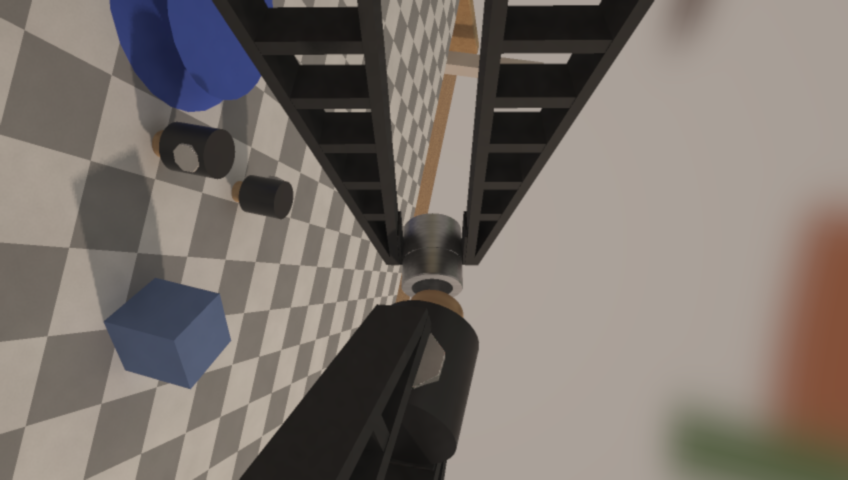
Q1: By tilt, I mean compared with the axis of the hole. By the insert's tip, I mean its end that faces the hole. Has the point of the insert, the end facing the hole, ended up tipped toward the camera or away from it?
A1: Away from it

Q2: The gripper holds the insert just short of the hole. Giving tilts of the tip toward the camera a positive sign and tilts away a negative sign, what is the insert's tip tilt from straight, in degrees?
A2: -17°

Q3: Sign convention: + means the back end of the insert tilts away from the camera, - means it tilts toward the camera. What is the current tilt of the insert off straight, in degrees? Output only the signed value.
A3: -17

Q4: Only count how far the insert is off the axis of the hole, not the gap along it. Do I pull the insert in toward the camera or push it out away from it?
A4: Push it out away from the camera, 37.1 mm.

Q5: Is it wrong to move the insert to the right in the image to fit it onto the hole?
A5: Yes

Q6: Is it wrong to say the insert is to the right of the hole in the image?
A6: No

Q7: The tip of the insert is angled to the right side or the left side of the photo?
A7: It is angled to the right side.
